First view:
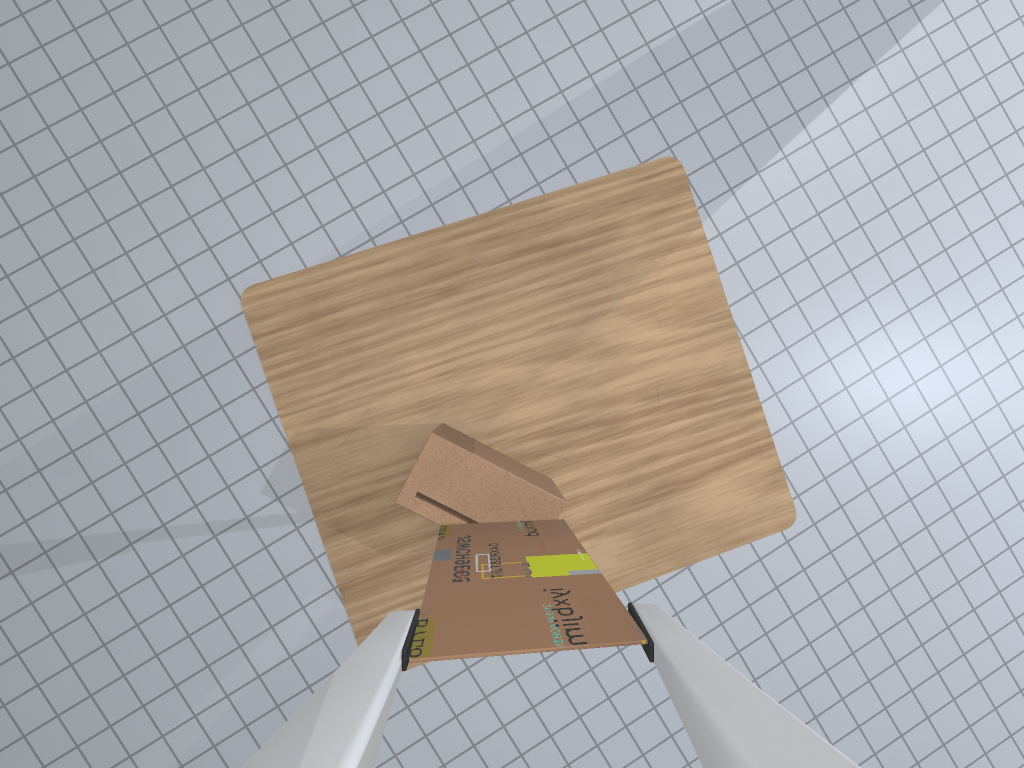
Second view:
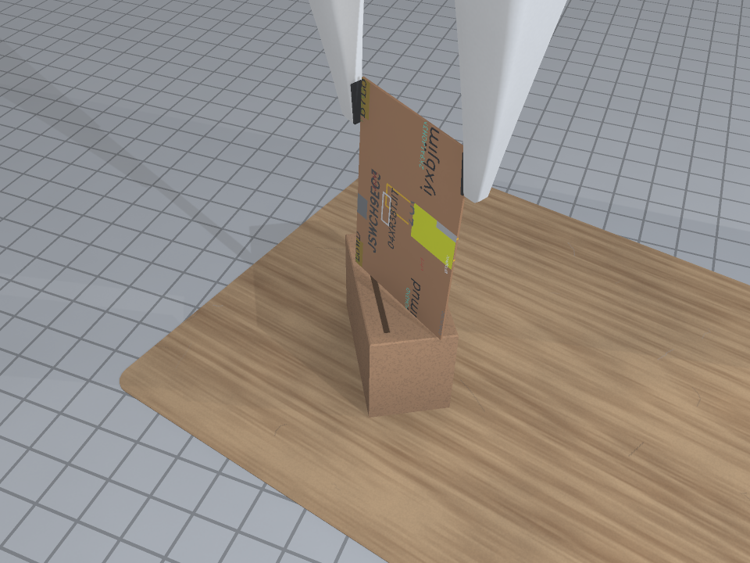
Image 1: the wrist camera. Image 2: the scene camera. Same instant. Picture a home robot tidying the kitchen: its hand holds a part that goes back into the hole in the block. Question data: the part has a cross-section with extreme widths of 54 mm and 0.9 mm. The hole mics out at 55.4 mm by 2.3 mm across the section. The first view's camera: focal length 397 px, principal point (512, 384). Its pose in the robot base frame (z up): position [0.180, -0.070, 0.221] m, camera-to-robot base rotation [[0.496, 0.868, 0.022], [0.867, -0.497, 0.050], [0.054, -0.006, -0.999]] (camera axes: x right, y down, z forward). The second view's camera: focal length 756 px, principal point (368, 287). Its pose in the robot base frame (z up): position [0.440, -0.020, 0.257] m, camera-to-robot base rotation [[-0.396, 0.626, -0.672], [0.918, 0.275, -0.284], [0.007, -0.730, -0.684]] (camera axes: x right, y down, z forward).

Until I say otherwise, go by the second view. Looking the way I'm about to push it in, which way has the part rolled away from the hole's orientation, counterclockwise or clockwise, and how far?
Counterclockwise, 29°.
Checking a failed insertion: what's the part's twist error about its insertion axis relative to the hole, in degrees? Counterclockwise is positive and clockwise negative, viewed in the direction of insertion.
29°
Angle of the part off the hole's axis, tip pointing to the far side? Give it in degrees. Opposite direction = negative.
+2
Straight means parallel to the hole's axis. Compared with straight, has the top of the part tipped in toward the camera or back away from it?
It has tipped 2 degrees in toward the camera.
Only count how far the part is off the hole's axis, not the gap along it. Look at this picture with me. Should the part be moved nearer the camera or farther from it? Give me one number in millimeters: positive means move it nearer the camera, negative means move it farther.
-10 mm
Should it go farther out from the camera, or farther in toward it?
Farther out from the camera, 10 mm.
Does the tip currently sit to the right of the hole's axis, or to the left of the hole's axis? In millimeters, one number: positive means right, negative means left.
+9
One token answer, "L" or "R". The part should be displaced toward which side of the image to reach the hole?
L
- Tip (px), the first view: (503, 522)
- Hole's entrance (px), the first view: (472, 522)
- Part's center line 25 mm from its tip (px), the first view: (508, 545)
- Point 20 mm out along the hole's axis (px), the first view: (469, 540)
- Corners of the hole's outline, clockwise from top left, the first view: (417, 491), (528, 548), (526, 552), (415, 496)
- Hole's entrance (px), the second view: (375, 284)
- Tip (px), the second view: (396, 298)
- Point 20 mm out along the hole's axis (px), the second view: (375, 247)
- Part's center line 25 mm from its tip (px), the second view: (400, 252)
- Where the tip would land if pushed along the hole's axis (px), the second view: (396, 302)
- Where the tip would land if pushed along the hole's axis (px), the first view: (503, 521)
